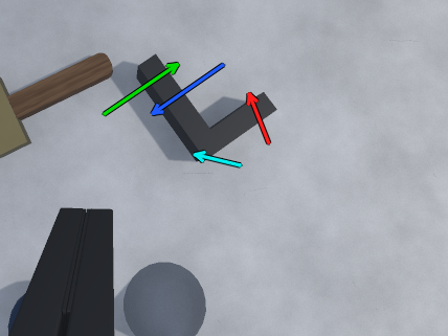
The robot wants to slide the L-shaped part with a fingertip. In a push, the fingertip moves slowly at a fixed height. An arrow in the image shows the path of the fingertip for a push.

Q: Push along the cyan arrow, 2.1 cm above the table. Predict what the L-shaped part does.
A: It slides, and turns clockwise by about 20° (seen from above).
